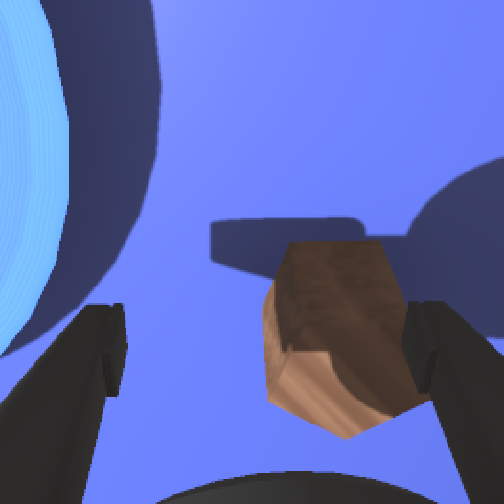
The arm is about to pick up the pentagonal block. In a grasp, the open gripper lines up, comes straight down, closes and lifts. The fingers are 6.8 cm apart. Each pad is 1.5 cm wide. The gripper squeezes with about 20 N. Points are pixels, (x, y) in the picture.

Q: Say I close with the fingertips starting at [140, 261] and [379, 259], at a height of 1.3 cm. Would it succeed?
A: No.
